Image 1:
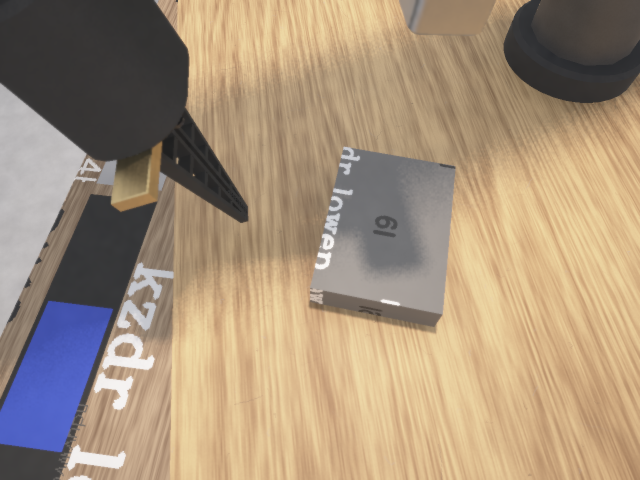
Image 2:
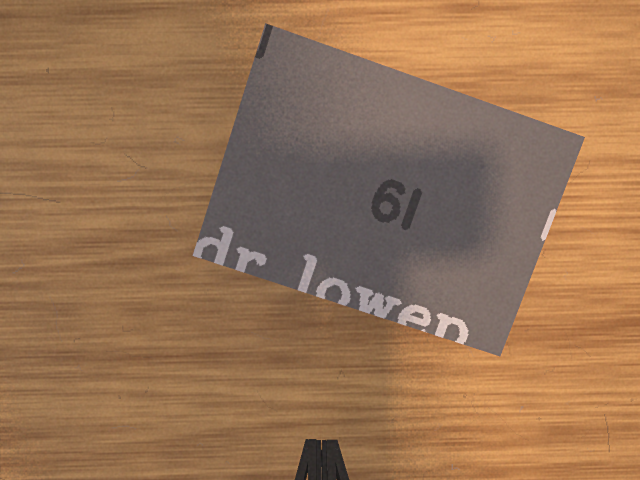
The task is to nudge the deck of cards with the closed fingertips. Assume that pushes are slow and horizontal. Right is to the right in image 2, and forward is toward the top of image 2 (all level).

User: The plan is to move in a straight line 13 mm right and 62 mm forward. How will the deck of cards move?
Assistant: It slides along with almost no turn.

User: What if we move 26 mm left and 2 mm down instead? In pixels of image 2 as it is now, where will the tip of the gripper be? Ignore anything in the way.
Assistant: [234, 442]
